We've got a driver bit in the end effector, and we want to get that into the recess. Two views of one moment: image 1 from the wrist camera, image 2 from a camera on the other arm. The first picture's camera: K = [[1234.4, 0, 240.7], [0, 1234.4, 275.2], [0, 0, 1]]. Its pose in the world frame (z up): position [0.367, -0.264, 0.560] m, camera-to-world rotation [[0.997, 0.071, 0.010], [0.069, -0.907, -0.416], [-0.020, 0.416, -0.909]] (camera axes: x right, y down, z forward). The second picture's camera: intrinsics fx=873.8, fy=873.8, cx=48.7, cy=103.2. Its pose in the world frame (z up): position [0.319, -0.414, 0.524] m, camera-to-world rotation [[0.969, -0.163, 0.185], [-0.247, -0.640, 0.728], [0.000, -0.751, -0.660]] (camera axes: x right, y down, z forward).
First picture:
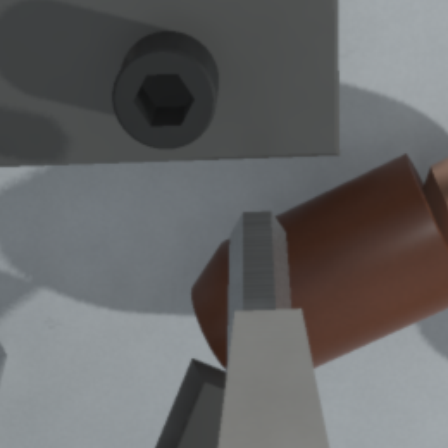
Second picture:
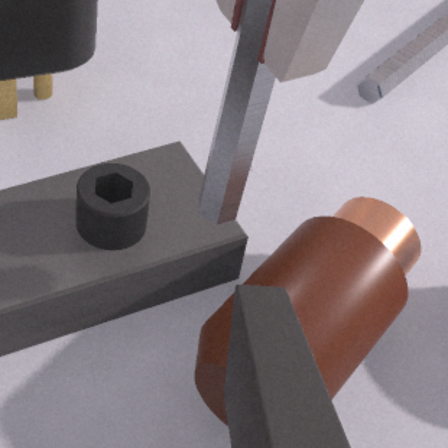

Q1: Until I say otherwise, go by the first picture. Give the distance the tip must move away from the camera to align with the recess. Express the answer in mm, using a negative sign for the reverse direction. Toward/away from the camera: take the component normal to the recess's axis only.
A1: -13.9
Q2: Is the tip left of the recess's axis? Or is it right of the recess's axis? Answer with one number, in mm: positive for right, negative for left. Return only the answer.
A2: 14.1
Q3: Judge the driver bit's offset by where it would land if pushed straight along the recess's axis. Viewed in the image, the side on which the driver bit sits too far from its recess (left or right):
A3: Right
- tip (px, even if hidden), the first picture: [257, 232]
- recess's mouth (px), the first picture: [164, 100]
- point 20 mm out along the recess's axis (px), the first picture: [150, 150]
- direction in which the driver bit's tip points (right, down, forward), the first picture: [0.00, -0.46, 0.89]
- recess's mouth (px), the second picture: [113, 187]
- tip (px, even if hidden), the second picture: [216, 209]
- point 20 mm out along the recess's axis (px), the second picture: [119, 105]
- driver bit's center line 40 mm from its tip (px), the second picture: [264, 22]
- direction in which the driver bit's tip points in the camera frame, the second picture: [-0.03, 0.73, 0.69]
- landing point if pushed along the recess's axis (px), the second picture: [212, 234]
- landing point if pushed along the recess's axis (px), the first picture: [258, 214]
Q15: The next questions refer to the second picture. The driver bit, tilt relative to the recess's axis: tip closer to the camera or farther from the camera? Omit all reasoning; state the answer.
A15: farther
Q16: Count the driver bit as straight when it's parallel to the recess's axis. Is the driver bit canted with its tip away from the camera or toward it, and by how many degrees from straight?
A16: Tip away from the camera, 2°
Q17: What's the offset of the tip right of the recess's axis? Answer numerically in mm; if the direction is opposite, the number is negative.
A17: 18.3
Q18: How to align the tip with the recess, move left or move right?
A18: left
